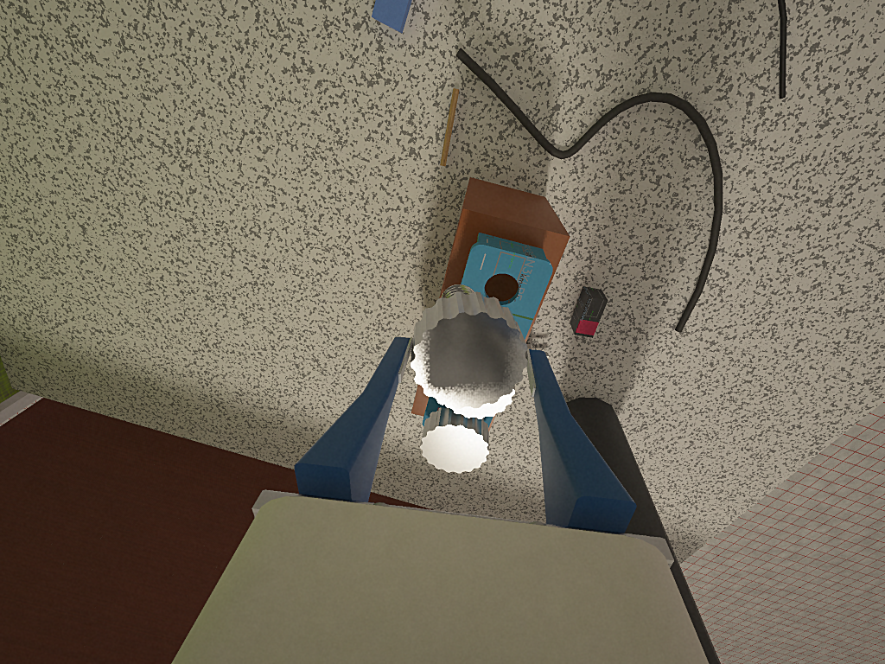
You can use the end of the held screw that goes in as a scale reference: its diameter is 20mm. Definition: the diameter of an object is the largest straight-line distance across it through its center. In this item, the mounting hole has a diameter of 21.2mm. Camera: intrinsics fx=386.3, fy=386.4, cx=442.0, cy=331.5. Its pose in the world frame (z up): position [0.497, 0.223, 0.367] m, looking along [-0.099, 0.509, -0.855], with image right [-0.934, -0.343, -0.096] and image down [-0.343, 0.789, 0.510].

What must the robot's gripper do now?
Swing the held screw's rear end 8° left, pivoting on its tip. Move the held screw 24.5 mm right and 7.4 mm away from the camera. Then guide it straight in.
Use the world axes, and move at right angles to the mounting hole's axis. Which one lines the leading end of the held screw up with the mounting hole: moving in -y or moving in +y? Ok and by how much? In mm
-y, 2.3 mm
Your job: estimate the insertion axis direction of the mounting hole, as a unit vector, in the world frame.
[0.00, 0.00, -1.00]
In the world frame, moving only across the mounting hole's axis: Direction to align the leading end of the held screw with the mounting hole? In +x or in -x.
-x
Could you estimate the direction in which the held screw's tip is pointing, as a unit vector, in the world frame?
[0.12, 0.06, -0.99]
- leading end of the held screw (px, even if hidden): (458, 300)
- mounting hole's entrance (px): (501, 289)
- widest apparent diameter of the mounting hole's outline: 35 px
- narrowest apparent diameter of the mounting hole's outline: 31 px
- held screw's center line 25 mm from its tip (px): (462, 322)
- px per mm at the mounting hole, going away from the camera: 1.5
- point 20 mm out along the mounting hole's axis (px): (502, 304)
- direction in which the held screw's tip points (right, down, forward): [-0.04, -0.50, 0.86]
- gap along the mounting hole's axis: 30.8 mm
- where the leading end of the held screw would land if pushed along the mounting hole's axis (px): (461, 278)
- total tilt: 8°
